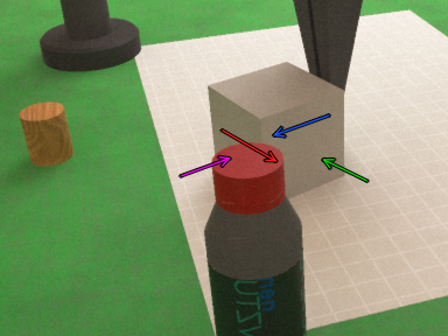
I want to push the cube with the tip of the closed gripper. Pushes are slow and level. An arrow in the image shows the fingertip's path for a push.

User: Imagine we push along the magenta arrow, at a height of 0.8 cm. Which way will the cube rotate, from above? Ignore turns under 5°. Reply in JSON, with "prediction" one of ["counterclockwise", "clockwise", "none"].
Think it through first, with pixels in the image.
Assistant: The push goes from (180, 176) to (229, 158).
In the image, it goes mostly right.
The center of mass is at (277, 131). Projected to the push's height, it's at (279, 162).
The push's line passes above the center of mass.
Pushing right, above the center of mass, turns it clockwise.
Answer: {"prediction": "clockwise"}
